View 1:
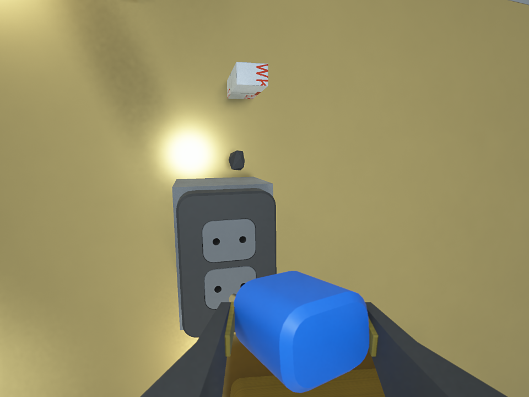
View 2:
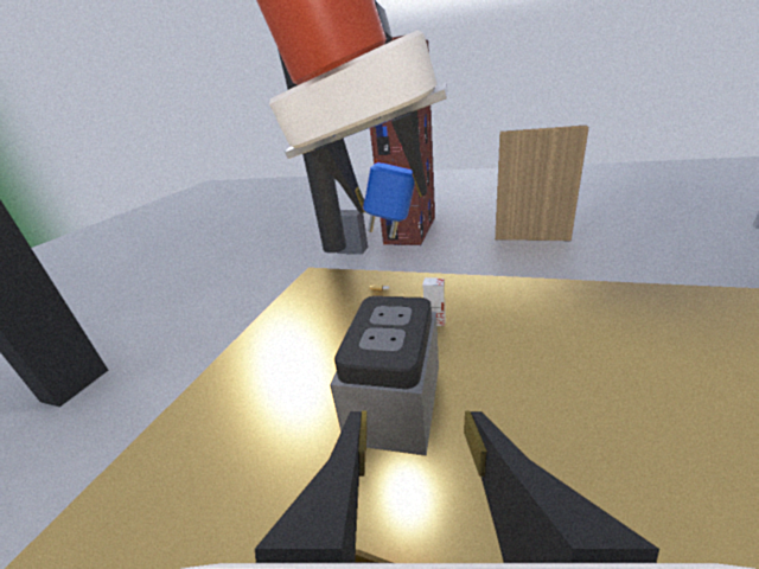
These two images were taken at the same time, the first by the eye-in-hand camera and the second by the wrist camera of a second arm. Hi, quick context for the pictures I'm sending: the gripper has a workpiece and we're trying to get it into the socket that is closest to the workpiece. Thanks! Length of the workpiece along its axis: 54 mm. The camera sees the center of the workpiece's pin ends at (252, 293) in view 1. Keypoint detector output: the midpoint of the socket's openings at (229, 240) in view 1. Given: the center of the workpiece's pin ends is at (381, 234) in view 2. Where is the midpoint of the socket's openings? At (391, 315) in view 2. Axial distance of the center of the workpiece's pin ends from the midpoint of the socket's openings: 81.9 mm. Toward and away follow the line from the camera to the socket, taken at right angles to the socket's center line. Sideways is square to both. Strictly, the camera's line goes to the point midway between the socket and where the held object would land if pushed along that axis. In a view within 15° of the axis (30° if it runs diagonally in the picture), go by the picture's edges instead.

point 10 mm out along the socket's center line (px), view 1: (231, 244)
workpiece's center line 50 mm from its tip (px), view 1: (325, 337)
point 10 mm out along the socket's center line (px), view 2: (389, 306)
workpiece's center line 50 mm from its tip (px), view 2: (393, 173)
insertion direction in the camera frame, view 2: [0.11, 0.87, 0.49]
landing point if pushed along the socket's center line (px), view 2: (390, 316)
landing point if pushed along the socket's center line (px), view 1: (229, 242)
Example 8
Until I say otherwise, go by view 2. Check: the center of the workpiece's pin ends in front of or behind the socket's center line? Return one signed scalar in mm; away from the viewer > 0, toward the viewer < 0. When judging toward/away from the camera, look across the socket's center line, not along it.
-2
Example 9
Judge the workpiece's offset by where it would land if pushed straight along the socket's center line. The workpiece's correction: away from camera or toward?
Away from the camera.
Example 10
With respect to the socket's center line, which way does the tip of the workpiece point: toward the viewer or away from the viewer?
toward
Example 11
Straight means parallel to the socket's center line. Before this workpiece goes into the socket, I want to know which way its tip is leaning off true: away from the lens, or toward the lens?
Toward the lens
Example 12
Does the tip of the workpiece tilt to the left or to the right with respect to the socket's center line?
left
